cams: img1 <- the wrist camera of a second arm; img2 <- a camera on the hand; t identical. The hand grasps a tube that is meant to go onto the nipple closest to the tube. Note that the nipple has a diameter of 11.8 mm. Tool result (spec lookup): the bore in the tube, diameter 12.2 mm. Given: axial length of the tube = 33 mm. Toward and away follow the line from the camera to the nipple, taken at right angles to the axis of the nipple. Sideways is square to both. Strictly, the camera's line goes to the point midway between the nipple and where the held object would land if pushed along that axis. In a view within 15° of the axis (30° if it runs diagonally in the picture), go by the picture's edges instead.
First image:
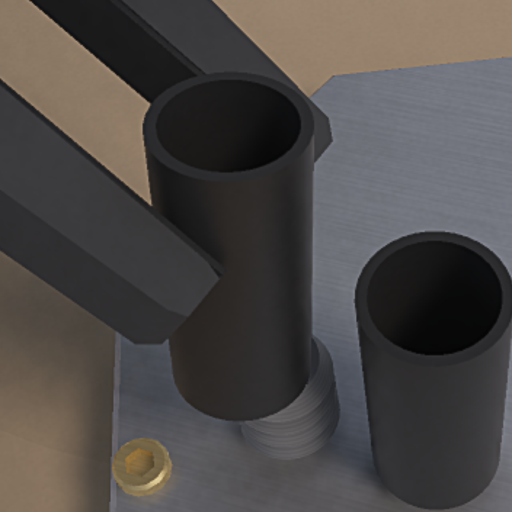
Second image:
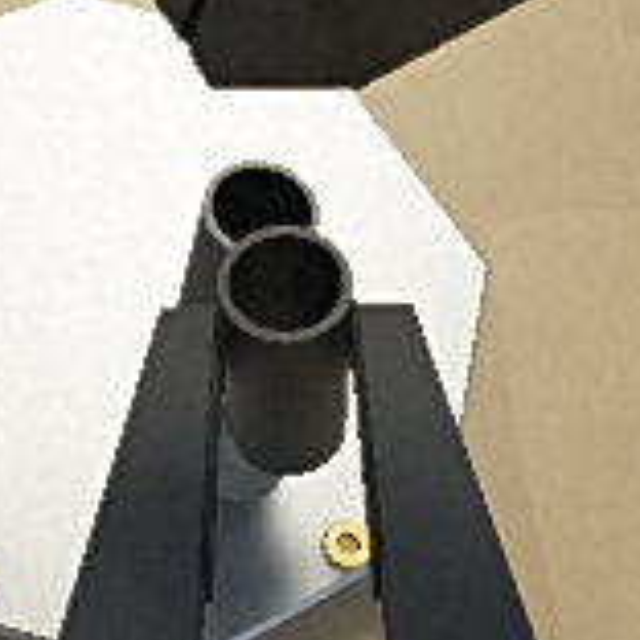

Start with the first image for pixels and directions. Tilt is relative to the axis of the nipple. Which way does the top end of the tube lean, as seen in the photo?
Right
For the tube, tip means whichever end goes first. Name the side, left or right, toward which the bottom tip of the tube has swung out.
left
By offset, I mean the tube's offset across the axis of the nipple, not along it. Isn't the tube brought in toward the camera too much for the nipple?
Yes
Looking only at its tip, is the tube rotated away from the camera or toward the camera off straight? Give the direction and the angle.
Toward the camera, 8°
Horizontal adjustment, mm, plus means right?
3.7 mm
